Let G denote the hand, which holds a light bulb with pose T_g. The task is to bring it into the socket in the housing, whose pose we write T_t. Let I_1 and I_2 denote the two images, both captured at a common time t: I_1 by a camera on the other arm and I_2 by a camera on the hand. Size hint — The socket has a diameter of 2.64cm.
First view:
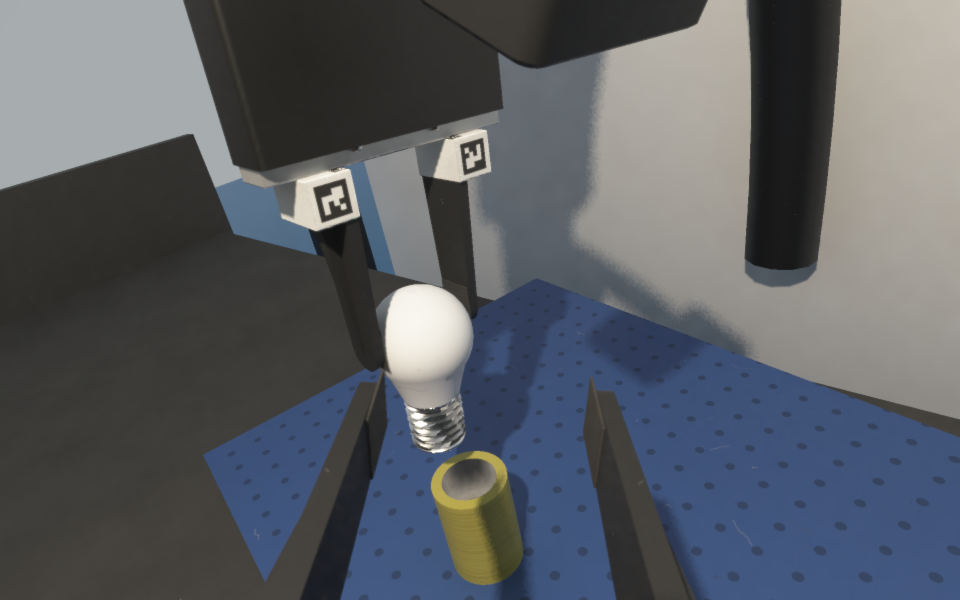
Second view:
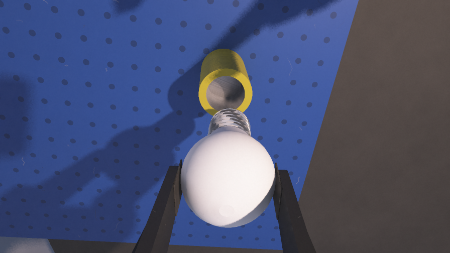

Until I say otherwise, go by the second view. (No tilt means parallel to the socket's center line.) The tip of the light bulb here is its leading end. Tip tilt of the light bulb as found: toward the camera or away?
As found, the tip is tilted 2° away from the camera.

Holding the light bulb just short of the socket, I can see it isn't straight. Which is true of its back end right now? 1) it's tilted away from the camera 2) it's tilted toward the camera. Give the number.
2

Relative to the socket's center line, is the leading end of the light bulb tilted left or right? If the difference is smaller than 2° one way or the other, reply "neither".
Right

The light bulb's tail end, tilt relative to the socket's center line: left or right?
Left

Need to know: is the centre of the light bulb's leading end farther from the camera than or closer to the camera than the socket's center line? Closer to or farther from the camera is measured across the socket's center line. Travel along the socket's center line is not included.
Farther

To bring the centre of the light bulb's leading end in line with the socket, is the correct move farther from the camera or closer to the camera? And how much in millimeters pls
Closer, 13 mm

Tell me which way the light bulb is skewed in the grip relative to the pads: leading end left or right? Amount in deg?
0°
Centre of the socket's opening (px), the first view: (468,478)
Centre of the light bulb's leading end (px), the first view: (439,436)
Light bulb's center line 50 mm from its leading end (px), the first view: (422,345)
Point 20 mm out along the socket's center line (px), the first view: (460,446)
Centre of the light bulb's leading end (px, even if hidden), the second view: (229,125)
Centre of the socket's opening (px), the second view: (225,94)
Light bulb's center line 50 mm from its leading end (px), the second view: (228,172)
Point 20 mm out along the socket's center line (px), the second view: (226,107)
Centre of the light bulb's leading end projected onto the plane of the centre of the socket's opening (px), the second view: (228,111)
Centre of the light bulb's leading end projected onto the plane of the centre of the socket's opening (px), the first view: (448,469)

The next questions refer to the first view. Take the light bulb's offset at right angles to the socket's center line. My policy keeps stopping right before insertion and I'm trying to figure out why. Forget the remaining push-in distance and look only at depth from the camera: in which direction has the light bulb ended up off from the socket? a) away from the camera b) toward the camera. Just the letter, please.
a

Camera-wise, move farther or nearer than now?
Nearer
